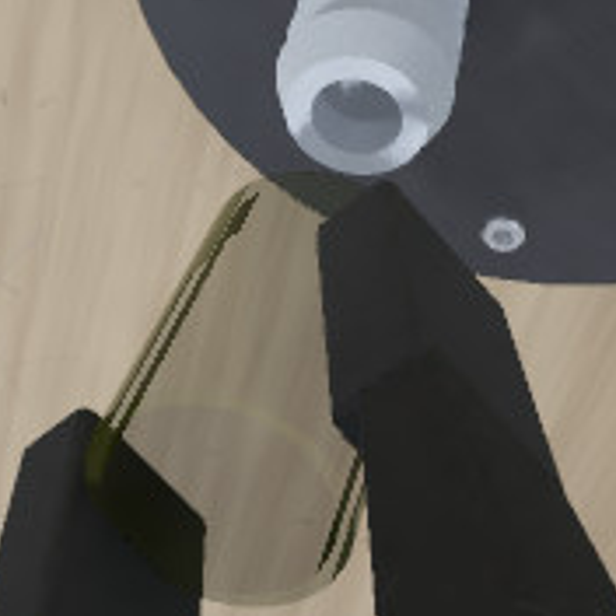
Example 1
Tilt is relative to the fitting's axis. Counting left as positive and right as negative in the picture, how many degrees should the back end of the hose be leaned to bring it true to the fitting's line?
-5.7°
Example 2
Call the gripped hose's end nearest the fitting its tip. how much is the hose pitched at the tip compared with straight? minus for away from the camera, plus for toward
-5.9°
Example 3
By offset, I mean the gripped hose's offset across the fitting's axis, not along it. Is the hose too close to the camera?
No.
